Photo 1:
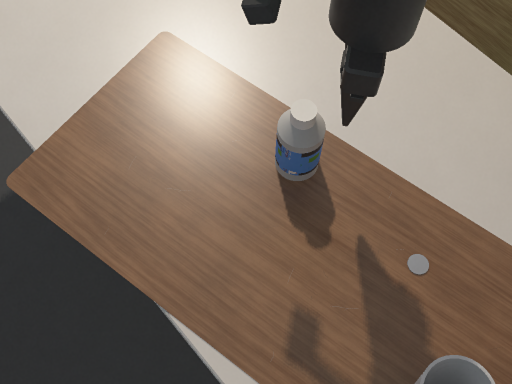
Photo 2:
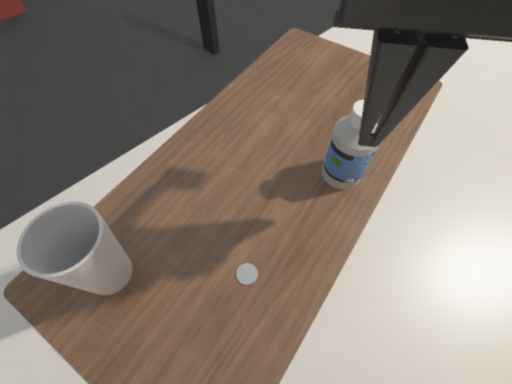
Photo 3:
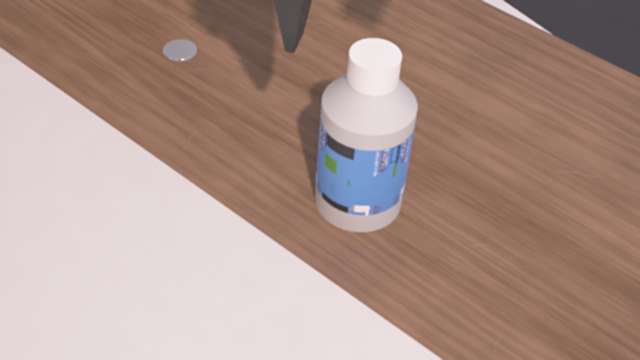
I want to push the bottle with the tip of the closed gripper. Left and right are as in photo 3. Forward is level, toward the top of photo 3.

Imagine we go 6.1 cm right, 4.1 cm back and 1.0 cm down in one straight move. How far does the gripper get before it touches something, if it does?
About 3.0 cm
